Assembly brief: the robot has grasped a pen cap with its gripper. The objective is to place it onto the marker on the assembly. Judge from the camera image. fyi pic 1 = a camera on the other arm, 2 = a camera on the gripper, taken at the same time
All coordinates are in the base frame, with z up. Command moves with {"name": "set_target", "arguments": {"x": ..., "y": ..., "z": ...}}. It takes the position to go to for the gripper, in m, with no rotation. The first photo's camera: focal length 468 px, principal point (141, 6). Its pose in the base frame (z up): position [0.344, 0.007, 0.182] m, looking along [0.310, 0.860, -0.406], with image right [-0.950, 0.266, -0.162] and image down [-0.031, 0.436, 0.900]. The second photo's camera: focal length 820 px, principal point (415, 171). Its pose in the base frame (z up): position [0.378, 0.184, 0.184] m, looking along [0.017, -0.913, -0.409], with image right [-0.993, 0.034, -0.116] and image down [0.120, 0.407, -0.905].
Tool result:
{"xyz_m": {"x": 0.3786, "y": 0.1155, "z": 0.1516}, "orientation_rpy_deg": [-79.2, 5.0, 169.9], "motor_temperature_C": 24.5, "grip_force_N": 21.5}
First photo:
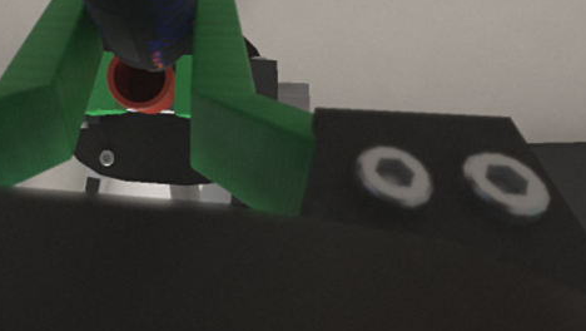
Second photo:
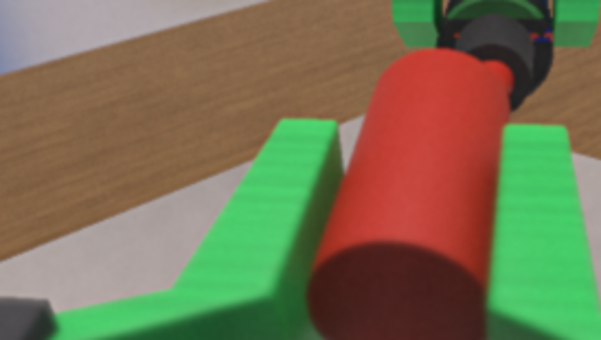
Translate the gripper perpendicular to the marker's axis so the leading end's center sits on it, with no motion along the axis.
{"name": "set_target", "arguments": {"x": 0.3739, "y": 0.1162, "z": 0.1494}}
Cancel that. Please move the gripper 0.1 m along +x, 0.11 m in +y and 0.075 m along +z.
{"name": "set_target", "arguments": {"x": 0.4786, "y": 0.2255, "z": 0.2266}}
